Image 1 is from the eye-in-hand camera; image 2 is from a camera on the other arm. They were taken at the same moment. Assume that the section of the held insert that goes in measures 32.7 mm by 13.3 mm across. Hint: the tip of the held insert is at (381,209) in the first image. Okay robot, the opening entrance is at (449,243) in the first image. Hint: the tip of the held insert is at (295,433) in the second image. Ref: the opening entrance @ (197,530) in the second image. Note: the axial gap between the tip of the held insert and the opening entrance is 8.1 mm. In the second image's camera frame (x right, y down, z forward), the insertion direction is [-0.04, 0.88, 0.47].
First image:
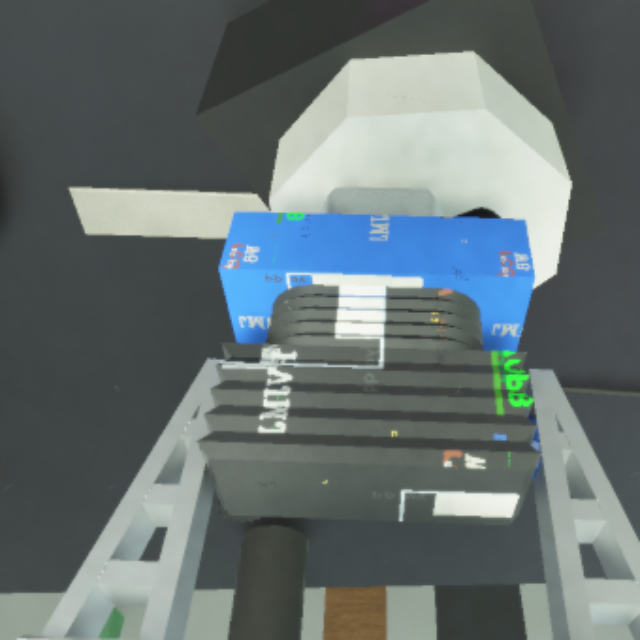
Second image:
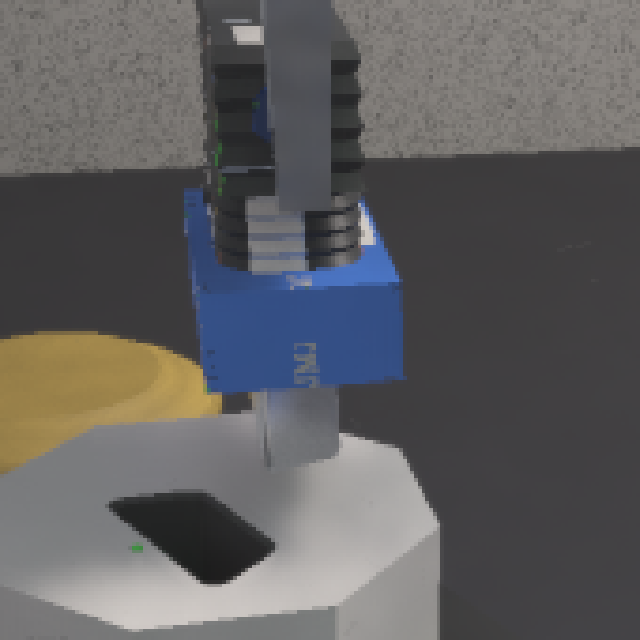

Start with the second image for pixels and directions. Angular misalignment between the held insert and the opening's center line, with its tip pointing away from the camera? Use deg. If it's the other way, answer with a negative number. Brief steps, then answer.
Tip at (295,433)
30 mm back along its center line: (286,268)
If it were straight, that would be at (290,270)
The difference has a component of 2.1 px further from the camera
At about 2.07 px/mm, that's 2.1 / 2.07 = 1.0 mm
Its back end leans asin(1.0 / 30) = 2° that way, so its tip points nearer to the camera
Answer: -2
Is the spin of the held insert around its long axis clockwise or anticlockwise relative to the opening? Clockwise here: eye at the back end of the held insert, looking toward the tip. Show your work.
Across its tip, its midline runs from (259,436) to (331,430)
Matched to the opening, that would run from (264,442) to (326,424)
So it's rolled about 27° clockwise
Answer: Clockwise
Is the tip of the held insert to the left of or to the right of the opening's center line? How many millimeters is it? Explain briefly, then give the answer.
Tip at (295,433), opening at (197,530)
Gap along the axis ≈ 8.1 mm
Pushed straight in, it lands at (297,475)
Its miss has a component of 102.4 px to the right
Scale that way ≈ 5.91 px/mm
Offset = 102.4 / 5.91 = 17.3 mm
Answer: Right, 17.3 mm
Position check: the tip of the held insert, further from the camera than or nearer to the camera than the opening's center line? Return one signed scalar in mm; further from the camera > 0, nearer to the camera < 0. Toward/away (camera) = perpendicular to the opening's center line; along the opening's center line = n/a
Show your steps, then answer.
The second image: tip at (295,433), opening at (197,530)
The first image: tip at (381,209), opening at (449,243)
Let g be the gap along the axis, d the offset away from the second image's camera, and s the offset to the right in the second image
s ≈ 17.3 mm
In the second image it looks 15.9 mm out along the axis: 0.88 g + 0.47 d - 0.02 s = 15.9
In the first image it looks -15.0 mm across the axis (right is positive): -0.98 d + 0.21 s = -15.0
Solving: g = 8.3 mm, d = 19.0 mm
Answer: 19.0
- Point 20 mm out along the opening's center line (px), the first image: (455,298)
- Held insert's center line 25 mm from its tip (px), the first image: (378,285)
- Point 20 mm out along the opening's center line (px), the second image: (190,421)
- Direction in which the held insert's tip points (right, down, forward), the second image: [-0.01, 0.90, 0.44]
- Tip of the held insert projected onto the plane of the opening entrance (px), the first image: (381,188)
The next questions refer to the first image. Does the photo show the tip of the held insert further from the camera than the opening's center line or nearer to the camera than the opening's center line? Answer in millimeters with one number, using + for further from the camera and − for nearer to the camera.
-19.9
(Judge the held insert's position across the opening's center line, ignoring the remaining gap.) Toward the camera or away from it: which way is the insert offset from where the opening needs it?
Toward
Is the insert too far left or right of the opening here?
left
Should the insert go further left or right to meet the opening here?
right
